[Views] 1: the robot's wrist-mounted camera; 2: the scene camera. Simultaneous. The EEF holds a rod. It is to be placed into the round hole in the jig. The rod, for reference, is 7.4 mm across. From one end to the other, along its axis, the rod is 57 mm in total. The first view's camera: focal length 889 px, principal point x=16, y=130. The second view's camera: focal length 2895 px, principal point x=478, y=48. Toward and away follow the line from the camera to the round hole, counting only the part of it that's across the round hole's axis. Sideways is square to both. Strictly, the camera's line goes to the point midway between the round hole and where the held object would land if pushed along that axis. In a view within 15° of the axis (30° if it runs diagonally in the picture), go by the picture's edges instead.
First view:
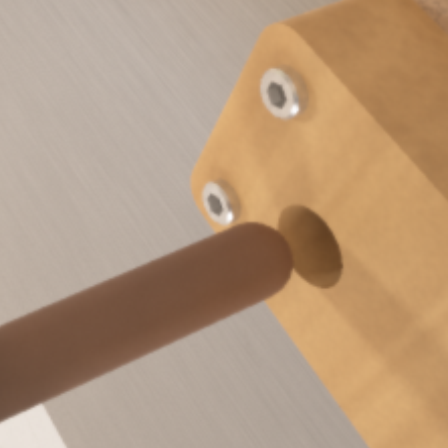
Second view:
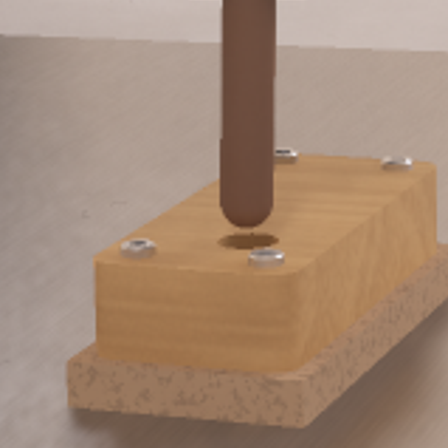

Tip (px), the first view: x=283, y=247
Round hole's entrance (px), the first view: x=308, y=246
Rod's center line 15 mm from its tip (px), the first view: x=150, y=306
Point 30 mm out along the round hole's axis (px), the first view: x=36, y=373
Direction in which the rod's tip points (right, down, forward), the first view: [0.90, -0.32, 0.31]
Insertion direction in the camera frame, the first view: [0.88, -0.31, 0.37]
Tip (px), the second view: x=246, y=226
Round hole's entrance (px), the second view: x=247, y=241
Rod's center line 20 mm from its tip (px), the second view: x=248, y=85
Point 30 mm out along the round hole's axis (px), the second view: x=242, y=26
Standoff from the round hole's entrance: 2.3 mm
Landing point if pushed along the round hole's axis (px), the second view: x=246, y=243
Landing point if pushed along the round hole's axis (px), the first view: x=301, y=239
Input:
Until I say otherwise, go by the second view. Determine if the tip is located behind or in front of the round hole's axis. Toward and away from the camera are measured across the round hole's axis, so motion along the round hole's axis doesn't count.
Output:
In front
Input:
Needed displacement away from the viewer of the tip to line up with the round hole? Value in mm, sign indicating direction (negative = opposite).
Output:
1.0
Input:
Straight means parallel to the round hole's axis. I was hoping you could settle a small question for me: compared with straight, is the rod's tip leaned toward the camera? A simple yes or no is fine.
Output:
No
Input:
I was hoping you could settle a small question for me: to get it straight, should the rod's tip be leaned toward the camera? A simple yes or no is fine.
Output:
Yes
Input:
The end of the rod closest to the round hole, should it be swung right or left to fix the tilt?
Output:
It should be swung right.
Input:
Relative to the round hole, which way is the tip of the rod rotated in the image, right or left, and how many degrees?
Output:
Left, 2.1 degrees
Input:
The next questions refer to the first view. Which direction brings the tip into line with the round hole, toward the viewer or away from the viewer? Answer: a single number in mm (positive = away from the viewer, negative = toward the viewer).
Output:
-0.5
